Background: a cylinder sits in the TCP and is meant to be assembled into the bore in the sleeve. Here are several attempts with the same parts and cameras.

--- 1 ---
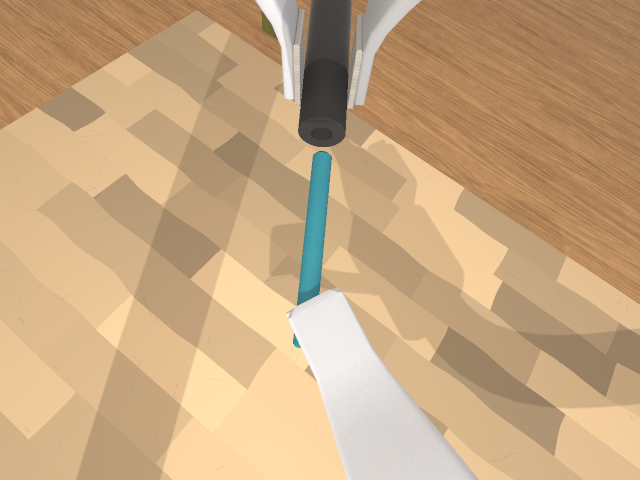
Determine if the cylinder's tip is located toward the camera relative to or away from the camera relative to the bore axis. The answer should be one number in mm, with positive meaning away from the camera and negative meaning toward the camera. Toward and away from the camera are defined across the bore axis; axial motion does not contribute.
3.0
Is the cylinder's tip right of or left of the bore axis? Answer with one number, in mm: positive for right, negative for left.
0.7
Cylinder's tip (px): (322, 154)
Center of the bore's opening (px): (321, 134)
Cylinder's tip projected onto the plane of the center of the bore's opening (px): (323, 140)
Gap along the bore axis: 5.3 mm

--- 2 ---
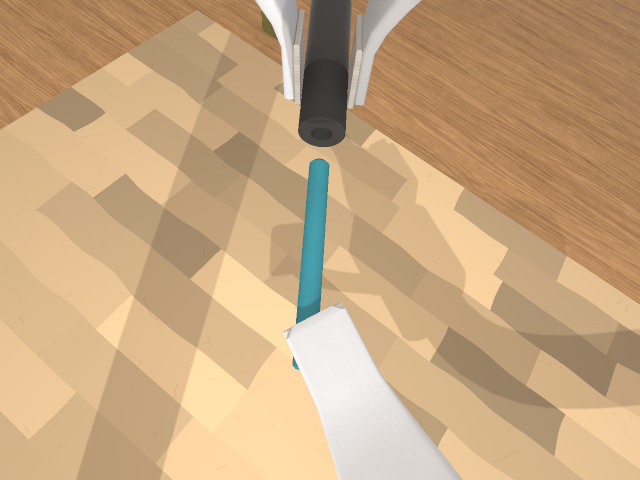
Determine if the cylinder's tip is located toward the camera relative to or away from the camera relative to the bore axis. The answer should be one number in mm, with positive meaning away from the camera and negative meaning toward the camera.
0.0
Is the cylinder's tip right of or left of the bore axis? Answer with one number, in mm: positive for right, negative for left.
0.0
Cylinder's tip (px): (319, 162)
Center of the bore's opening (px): (321, 134)
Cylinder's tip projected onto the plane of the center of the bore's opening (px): (321, 134)
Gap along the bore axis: 10.0 mm

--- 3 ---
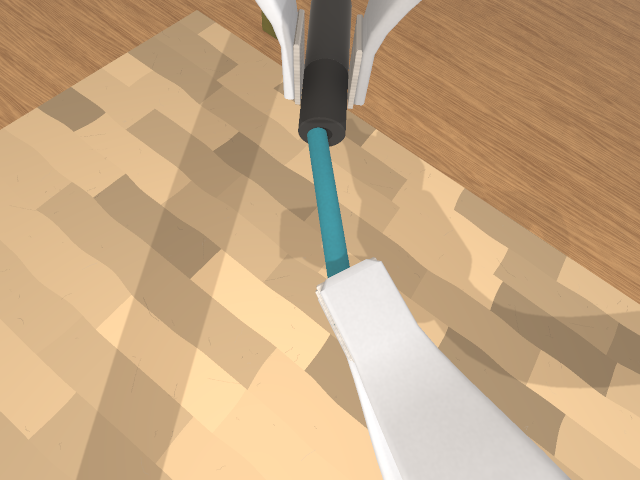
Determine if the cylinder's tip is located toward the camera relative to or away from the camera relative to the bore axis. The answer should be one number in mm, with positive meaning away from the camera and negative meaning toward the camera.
-1.5
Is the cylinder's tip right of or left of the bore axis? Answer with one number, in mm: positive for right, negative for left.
-1.6
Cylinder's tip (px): (316, 132)
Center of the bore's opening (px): (321, 134)
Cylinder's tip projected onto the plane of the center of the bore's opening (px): (316, 130)
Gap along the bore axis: 0.6 mm

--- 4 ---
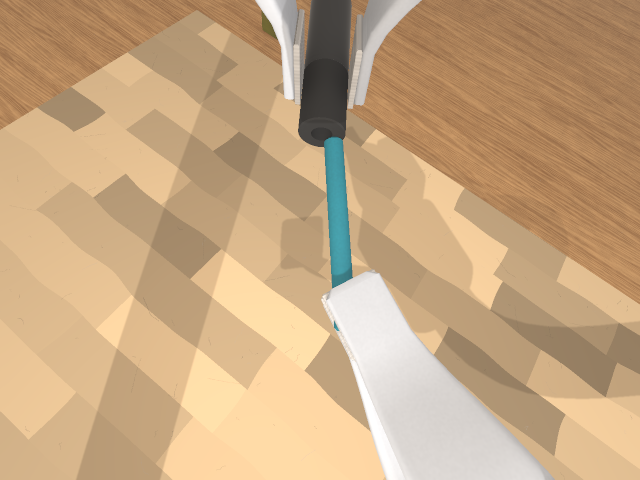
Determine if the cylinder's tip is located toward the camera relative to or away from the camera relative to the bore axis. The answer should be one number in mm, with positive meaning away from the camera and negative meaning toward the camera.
2.1
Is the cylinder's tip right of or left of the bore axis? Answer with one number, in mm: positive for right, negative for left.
3.8
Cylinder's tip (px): (333, 140)
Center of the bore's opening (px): (321, 134)
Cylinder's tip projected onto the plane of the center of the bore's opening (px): (333, 139)
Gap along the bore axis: 0.4 mm

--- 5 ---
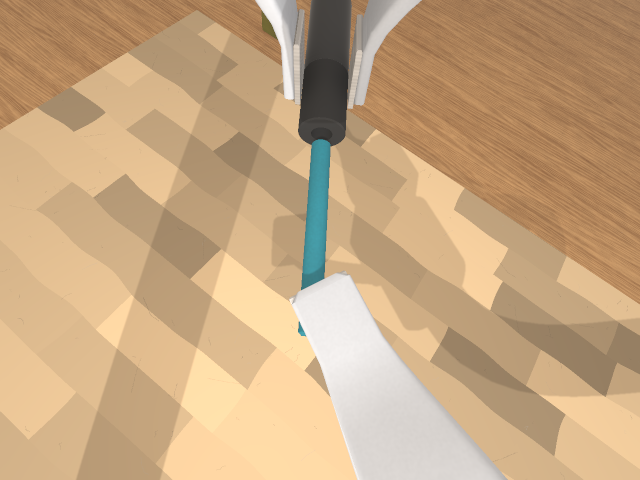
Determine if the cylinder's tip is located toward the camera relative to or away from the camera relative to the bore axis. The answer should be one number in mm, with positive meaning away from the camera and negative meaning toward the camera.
1.8
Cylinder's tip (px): (321, 143)
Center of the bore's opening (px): (321, 134)
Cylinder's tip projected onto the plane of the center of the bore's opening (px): (321, 137)
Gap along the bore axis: 2.1 mm

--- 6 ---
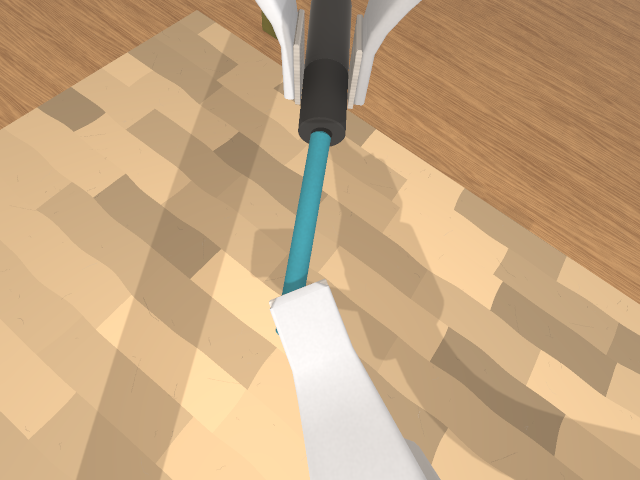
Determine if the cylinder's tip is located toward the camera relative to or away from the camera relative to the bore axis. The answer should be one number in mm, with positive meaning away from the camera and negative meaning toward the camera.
-4.4
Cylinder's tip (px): (321, 134)
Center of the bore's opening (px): (321, 134)
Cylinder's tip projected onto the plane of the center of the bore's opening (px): (321, 125)
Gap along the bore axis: 3.3 mm

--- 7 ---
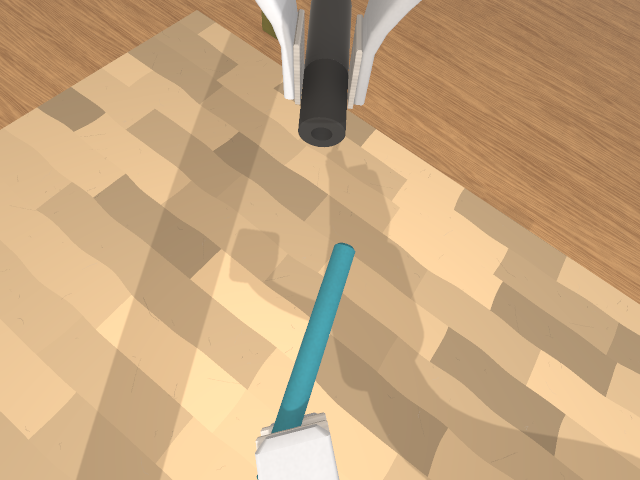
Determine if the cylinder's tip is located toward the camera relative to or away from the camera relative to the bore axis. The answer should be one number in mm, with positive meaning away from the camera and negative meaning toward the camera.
-0.2
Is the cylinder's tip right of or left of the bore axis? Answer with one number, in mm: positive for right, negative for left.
8.9
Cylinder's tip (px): (345, 246)
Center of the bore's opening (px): (321, 134)
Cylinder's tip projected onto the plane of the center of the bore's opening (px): (350, 135)
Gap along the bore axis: 35.7 mm
